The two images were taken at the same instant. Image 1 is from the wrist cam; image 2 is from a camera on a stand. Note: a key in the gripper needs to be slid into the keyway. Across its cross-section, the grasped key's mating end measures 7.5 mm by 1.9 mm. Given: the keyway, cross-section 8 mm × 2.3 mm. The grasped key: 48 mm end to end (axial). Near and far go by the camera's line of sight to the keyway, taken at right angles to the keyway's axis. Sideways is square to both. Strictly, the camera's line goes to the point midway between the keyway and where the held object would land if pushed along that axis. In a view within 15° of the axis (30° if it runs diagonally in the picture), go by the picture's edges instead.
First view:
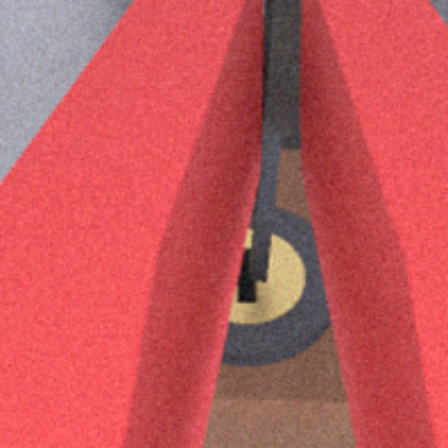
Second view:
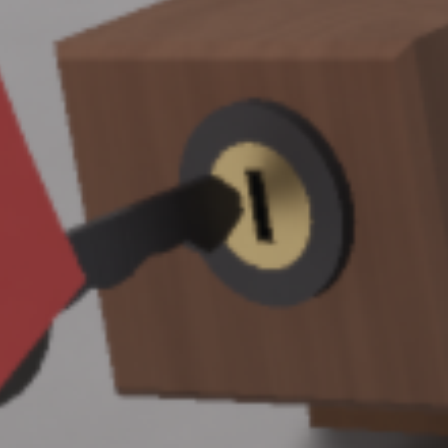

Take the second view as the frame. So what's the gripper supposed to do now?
Move the key 1 mm down in the image and 1 mm closer to the camera. Then slide it straight in.
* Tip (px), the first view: (257, 271)
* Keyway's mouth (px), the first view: (247, 275)
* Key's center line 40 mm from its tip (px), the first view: (281, 22)
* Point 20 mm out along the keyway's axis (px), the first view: (250, 159)
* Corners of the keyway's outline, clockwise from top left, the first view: (237, 247), (257, 248), (256, 303), (236, 303)
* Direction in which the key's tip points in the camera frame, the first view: [-0.05, 0.78, 0.63]
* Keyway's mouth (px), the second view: (259, 206)
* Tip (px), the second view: (235, 202)
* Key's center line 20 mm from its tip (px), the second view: (101, 257)
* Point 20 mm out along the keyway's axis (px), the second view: (131, 264)
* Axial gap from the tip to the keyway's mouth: 2 mm
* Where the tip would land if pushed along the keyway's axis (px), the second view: (249, 196)
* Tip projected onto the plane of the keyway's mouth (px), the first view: (257, 282)
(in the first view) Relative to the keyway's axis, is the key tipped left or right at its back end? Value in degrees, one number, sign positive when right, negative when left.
2
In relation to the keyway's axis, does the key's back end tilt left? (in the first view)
No
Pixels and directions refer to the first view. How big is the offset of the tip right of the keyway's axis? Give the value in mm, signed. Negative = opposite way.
1
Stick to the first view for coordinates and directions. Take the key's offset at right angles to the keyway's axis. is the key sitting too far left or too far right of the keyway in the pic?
too far right
